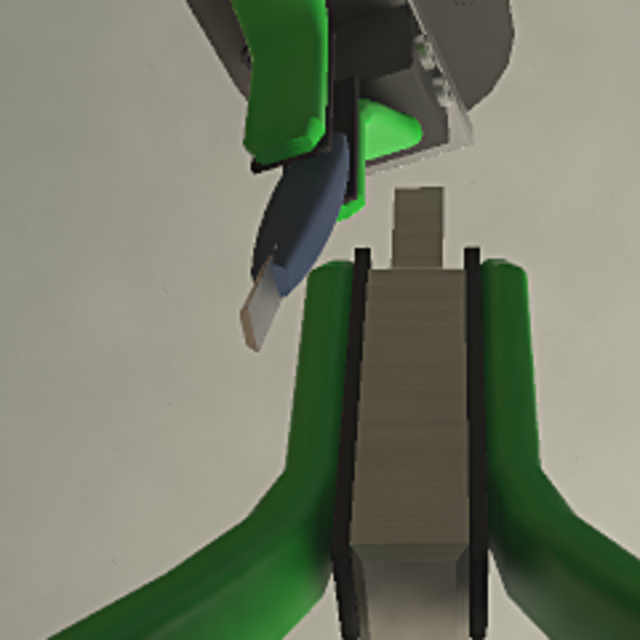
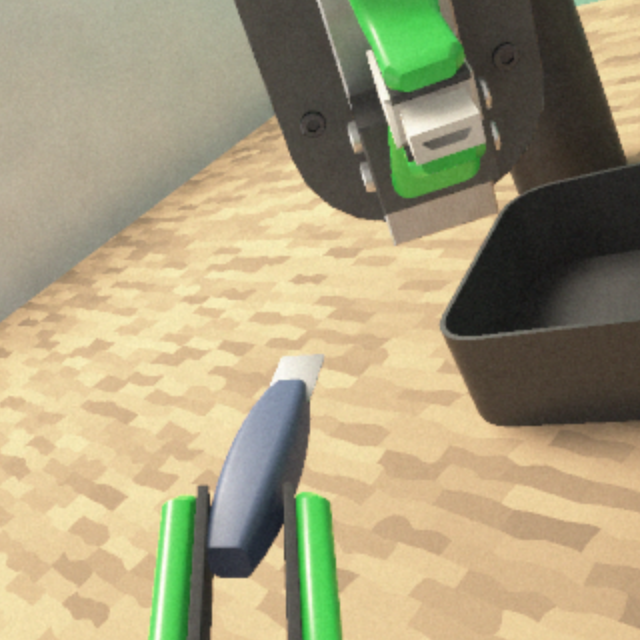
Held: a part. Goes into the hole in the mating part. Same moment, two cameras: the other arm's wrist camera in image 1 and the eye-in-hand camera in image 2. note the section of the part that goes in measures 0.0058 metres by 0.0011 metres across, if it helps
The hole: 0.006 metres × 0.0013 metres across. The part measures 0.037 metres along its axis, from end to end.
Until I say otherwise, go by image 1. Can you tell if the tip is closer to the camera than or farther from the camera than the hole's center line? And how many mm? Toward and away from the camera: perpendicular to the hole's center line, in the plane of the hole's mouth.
26.7 mm farther
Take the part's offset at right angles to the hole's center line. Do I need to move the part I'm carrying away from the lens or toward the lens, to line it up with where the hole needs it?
I need to move it toward the lens.
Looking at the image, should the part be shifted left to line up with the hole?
No
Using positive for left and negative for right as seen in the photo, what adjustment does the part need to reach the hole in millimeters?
-14.2 mm
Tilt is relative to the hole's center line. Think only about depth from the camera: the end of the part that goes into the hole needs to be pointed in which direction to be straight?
Away from the camera
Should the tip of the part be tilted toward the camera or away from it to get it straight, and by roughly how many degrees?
Away from the camera, 11°
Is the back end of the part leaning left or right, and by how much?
Right, 10°
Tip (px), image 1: (248, 330)
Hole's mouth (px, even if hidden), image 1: (420, 225)
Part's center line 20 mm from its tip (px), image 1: (299, 219)
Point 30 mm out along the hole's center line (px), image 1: (425, 9)
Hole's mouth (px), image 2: (447, 139)
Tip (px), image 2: (304, 358)
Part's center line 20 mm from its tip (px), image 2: (269, 453)
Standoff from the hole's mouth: 9.5 mm
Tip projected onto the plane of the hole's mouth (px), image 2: (301, 318)
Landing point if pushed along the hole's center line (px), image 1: (234, 411)
